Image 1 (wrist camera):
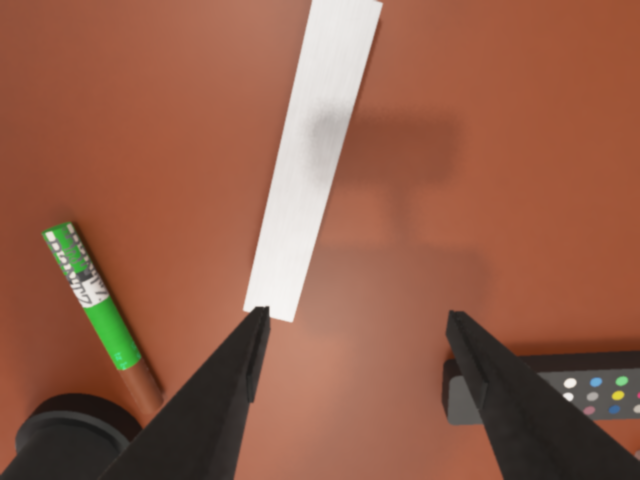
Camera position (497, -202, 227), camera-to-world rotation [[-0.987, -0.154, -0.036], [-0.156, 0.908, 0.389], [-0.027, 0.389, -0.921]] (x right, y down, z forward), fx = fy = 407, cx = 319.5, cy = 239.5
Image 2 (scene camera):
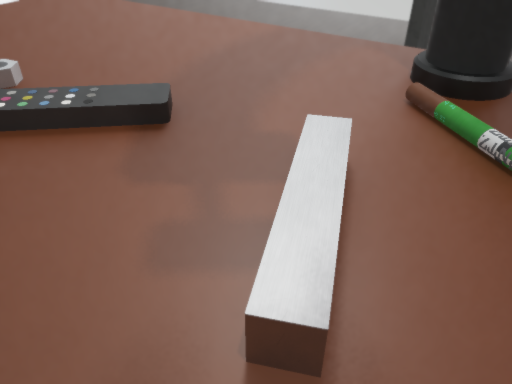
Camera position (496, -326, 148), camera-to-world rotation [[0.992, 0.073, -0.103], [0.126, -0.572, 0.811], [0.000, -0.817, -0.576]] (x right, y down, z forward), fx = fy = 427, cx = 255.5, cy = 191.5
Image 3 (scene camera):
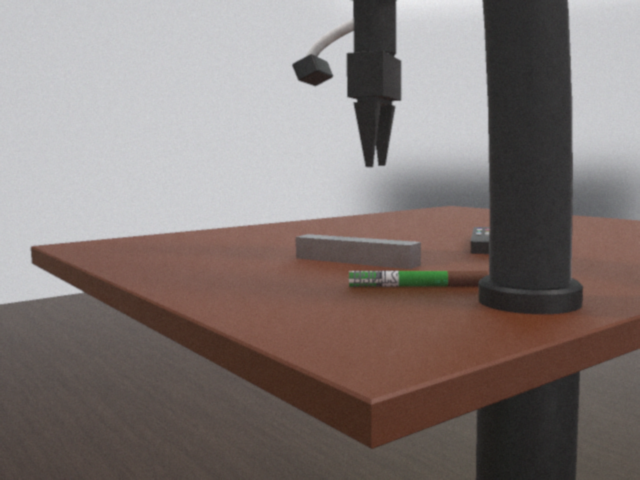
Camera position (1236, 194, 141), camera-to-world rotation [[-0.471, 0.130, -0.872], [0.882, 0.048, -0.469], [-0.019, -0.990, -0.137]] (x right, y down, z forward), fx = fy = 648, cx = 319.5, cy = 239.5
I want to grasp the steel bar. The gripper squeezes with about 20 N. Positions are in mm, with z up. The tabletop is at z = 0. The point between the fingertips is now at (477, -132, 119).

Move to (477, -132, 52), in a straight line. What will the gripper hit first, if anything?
Nothing

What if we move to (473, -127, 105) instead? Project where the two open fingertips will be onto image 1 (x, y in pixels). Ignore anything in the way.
(284, 309) and (442, 313)

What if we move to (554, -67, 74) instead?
(106, 354) and (223, 357)

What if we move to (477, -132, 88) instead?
(281, 271) and (425, 275)

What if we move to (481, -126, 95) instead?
(267, 294) and (415, 298)

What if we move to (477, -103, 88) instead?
(273, 333) and (407, 337)

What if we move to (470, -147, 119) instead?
(298, 278) and (483, 282)

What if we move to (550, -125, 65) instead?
(118, 237) and (244, 240)
